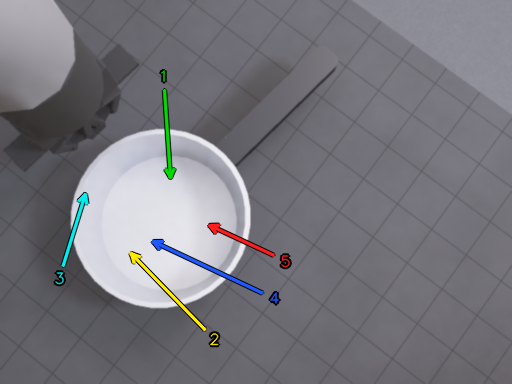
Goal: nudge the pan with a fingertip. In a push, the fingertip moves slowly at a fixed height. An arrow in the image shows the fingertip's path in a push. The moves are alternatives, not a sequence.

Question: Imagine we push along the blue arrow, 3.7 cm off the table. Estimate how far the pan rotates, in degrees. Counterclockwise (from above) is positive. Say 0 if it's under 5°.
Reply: -25

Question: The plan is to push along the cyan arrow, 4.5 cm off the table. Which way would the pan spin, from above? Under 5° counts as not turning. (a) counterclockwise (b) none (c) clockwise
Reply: c

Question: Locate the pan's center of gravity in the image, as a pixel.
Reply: (174, 213)
